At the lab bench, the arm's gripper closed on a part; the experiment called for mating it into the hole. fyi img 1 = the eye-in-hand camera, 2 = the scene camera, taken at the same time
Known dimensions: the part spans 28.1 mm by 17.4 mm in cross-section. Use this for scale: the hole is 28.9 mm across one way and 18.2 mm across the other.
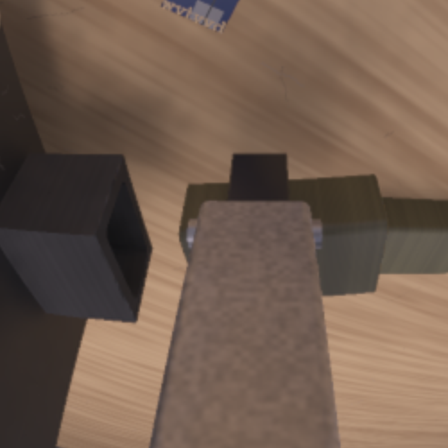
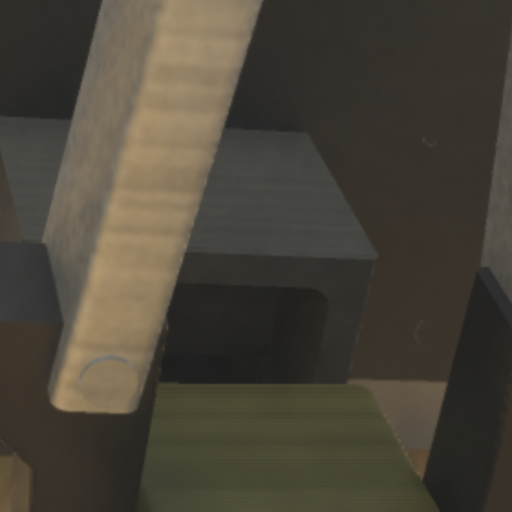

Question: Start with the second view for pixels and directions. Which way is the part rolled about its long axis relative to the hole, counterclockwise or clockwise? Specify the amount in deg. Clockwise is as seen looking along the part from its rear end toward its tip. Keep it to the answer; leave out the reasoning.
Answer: 0 degrees

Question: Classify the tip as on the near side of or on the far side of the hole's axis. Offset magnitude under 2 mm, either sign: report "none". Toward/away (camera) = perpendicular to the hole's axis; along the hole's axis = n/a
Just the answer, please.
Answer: none

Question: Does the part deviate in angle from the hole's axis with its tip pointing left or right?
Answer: left
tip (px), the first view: (194, 244)
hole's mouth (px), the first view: (129, 243)
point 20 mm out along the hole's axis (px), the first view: (207, 245)
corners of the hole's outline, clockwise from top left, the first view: (123, 177), (148, 250), (136, 303), (104, 233)
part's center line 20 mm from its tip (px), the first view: (275, 242)
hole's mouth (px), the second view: (183, 358)
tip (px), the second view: (221, 457)
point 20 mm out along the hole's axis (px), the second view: (227, 478)
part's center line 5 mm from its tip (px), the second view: (235, 490)
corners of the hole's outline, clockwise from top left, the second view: (58, 277), (333, 288), (300, 434), (35, 427)
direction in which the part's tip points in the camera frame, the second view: [-0.16, -0.43, 0.89]
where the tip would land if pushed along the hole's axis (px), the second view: (184, 358)
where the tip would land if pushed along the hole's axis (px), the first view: (129, 242)
